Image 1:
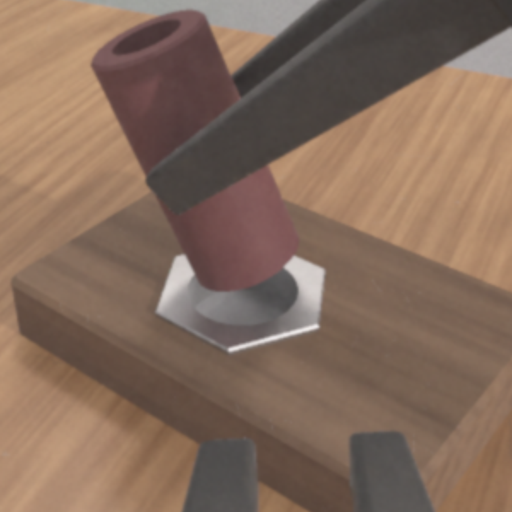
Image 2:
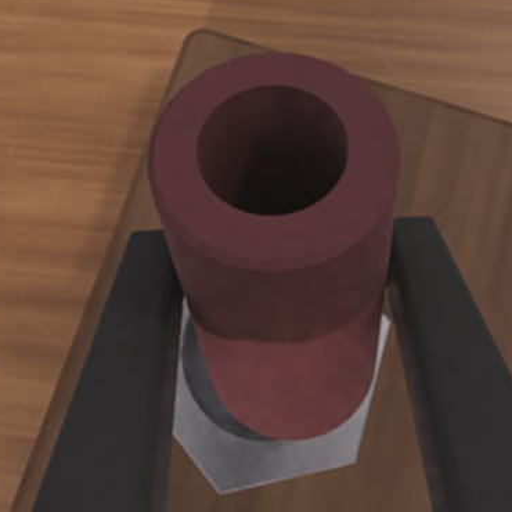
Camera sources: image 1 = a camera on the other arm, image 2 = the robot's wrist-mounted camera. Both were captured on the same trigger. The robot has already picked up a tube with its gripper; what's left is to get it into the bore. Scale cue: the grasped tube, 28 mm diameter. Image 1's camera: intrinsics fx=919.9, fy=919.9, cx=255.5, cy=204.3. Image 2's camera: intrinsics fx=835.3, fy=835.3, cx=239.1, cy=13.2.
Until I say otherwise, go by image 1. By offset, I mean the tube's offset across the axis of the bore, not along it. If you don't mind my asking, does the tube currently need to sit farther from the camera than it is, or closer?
closer

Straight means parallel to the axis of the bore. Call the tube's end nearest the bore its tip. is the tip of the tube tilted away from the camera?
no

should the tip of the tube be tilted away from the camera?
yes

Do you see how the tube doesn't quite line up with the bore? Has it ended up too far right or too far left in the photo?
It's ended up too far right.

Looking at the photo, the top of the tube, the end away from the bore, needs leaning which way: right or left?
right
